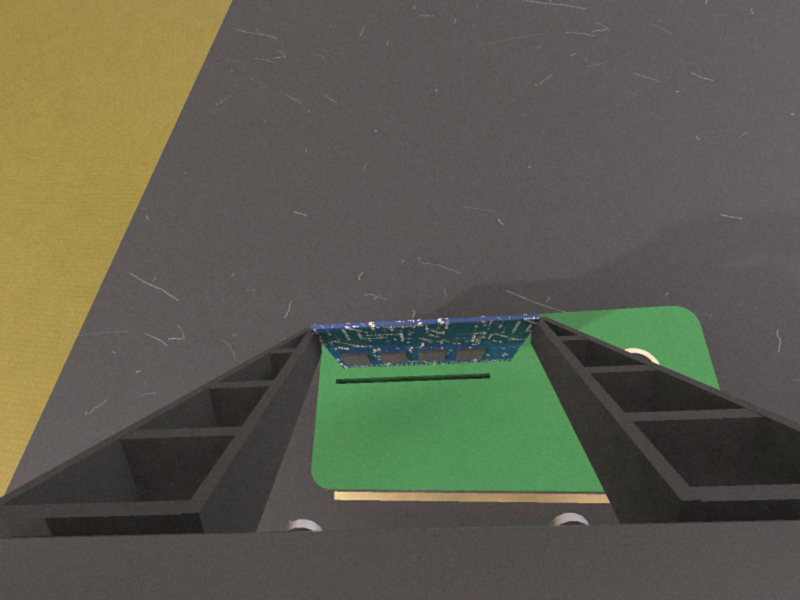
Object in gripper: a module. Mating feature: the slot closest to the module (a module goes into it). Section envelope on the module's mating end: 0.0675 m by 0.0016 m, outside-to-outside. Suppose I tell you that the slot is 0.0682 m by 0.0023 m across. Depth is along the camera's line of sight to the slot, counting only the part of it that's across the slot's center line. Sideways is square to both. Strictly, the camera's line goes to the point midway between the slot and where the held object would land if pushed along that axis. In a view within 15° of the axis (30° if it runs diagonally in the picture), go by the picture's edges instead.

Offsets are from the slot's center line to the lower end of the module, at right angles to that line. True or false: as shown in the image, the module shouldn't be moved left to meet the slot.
False
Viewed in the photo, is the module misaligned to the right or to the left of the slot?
Right
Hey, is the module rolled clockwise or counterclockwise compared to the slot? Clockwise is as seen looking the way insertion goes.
Counterclockwise
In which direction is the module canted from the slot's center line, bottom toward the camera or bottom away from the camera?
Away
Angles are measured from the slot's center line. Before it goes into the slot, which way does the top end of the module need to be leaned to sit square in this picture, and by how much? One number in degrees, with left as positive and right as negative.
5°
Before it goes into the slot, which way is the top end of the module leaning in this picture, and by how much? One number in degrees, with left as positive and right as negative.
-5°
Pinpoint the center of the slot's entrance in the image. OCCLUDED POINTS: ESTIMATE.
[410, 378]
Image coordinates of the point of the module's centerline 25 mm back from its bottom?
[425, 346]
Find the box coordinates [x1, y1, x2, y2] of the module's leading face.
[346, 357, 507, 368]
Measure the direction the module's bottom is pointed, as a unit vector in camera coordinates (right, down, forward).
[0.07, 0.37, 0.93]
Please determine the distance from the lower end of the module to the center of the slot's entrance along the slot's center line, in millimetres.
14.2
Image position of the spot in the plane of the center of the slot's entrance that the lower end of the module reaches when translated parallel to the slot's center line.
[430, 372]
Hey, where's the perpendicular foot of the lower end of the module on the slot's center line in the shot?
[404, 369]
